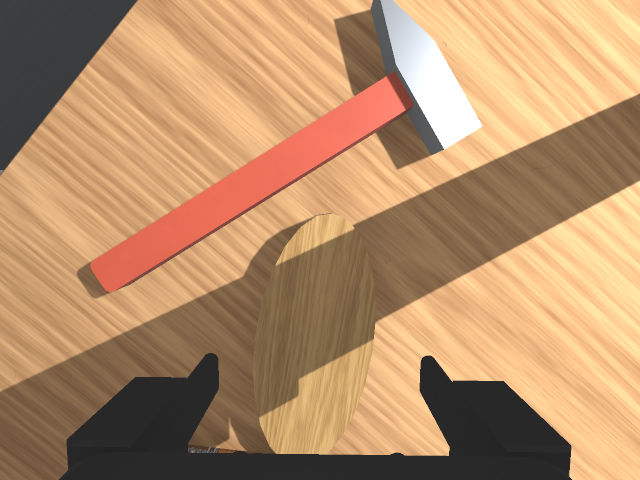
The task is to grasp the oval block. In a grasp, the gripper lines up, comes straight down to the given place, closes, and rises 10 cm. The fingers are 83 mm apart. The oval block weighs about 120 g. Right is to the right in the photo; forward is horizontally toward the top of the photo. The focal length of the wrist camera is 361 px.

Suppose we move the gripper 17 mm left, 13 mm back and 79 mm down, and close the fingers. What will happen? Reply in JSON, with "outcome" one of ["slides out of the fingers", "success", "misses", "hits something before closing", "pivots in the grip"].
{"outcome": "hits something before closing"}

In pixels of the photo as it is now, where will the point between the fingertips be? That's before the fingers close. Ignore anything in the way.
[293, 336]
